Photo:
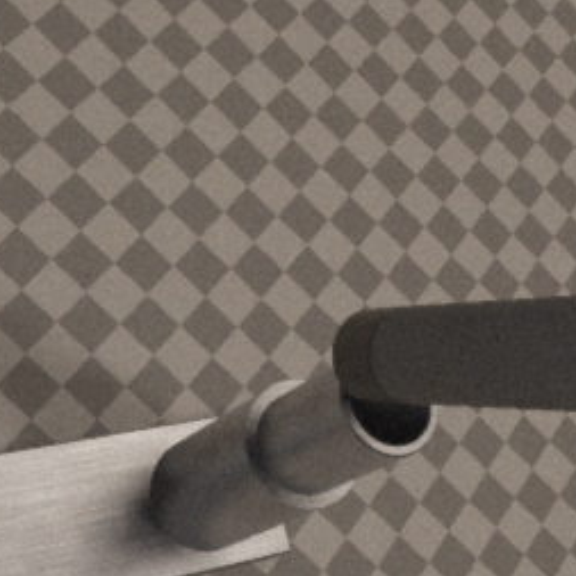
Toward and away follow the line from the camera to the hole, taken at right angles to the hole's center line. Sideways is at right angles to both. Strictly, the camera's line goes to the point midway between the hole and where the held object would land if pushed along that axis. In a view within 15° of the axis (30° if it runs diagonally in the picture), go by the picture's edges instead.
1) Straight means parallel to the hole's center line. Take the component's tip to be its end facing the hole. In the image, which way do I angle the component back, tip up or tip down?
Tip down
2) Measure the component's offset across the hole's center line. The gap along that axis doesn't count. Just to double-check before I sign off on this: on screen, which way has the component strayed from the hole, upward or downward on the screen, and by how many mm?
Upward, 7.0 mm
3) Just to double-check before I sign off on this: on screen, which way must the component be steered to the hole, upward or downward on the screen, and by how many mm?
Downward, 7.0 mm
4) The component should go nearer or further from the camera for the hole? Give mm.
Further, 2.4 mm.
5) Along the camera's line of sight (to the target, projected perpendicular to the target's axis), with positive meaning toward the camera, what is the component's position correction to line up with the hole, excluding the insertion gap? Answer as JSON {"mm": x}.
{"mm": -2.4}
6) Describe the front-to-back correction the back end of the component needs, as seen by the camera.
Leaning away from the camera
